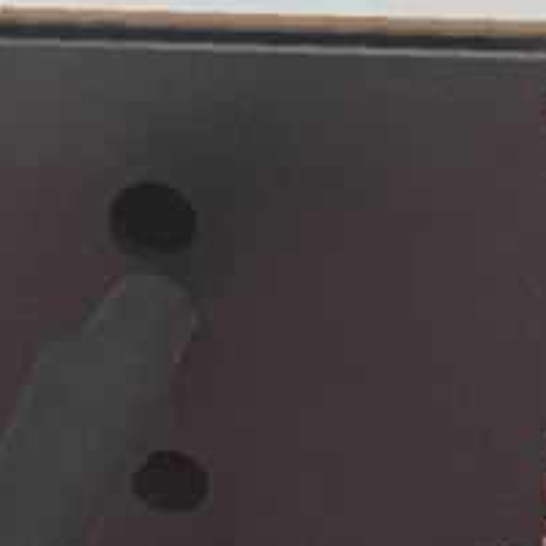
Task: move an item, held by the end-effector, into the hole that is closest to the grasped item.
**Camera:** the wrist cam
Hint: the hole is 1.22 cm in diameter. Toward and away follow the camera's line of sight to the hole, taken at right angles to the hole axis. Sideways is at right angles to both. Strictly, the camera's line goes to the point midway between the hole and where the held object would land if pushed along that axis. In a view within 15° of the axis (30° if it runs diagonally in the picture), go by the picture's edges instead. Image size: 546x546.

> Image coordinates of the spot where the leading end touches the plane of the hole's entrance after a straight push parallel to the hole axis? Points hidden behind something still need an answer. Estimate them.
(164, 288)
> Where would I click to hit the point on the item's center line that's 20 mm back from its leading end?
(100, 400)
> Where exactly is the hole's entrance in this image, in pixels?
(153, 224)
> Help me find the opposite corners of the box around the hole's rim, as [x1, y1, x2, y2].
[108, 181, 197, 265]
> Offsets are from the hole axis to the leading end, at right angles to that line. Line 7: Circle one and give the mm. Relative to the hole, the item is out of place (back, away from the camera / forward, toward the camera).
Back, away from the camera, 7.7 mm
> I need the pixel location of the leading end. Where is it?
(152, 311)
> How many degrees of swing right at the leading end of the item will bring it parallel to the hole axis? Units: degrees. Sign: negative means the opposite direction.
-2
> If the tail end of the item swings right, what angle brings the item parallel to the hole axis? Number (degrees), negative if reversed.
2
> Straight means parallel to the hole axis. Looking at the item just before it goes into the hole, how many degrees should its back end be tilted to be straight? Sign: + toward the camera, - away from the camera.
+6°
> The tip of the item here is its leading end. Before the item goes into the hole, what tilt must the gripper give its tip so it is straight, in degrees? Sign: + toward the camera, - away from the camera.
-6°
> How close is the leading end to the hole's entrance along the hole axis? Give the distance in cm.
0.75 cm
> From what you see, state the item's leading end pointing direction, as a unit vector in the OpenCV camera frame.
[0.12, -0.47, 0.88]
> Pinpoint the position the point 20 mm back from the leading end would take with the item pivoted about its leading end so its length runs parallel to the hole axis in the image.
(113, 389)
